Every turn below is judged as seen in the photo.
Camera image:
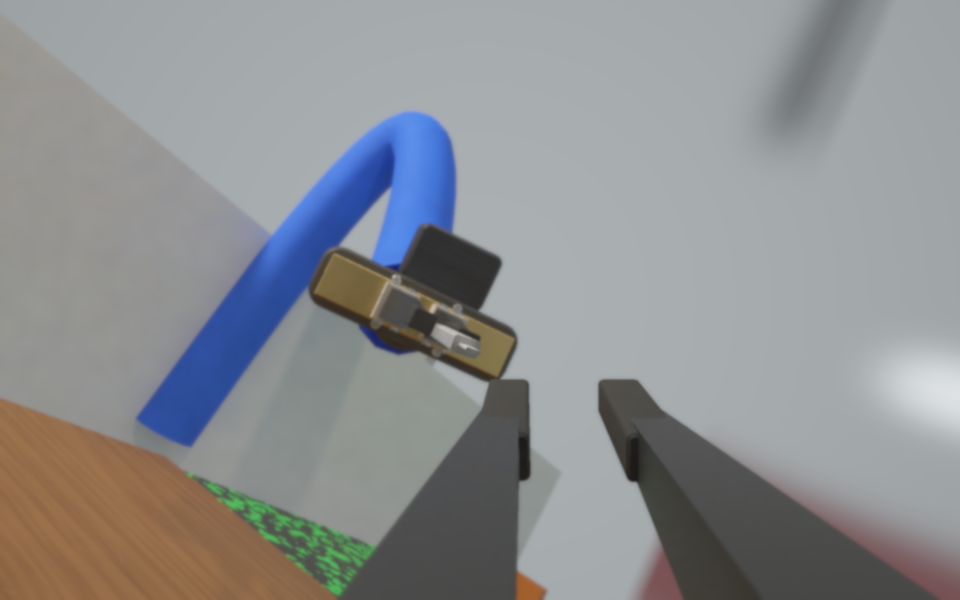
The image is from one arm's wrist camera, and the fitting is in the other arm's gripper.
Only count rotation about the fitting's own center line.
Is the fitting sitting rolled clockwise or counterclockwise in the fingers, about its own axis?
Counterclockwise
